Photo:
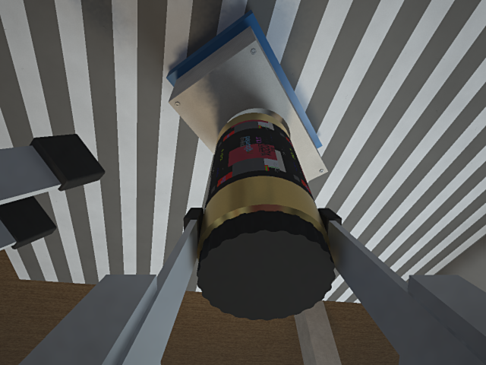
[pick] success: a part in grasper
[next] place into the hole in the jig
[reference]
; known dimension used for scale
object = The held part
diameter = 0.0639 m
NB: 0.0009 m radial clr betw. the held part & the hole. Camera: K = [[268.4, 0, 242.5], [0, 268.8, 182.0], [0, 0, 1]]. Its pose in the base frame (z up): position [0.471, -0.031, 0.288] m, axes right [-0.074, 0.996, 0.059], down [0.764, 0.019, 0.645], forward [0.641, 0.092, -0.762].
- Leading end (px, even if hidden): (253,148)
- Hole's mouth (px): (255,141)
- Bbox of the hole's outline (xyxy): [220, 108, 290, 168]
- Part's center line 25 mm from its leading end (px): (254,161)
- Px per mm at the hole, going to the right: 1.1
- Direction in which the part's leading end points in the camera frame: [-0.01, -0.54, 0.84]
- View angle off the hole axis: 32.0 degrees
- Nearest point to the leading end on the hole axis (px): (258,154)
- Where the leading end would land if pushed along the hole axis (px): (251,135)

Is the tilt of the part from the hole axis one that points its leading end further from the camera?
Yes

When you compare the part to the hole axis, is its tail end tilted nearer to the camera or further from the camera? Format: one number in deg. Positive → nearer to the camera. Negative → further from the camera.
7.9

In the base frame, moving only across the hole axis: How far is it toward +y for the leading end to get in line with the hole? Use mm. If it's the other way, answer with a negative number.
4.8

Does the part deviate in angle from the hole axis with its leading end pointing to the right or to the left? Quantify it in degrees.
Right, 1.5 degrees

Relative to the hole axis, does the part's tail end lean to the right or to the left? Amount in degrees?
Left, 1.5 degrees

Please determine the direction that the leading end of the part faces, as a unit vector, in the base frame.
[0.13, 0.06, -0.99]

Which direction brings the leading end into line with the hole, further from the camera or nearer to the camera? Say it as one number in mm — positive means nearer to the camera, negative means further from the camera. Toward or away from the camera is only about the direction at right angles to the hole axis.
-7.0

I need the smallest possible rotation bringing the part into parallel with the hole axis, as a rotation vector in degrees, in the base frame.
[-3, 7, 0]

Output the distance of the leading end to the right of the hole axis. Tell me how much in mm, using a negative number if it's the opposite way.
-3.2

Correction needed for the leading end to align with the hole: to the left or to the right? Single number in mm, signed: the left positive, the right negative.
-3.2
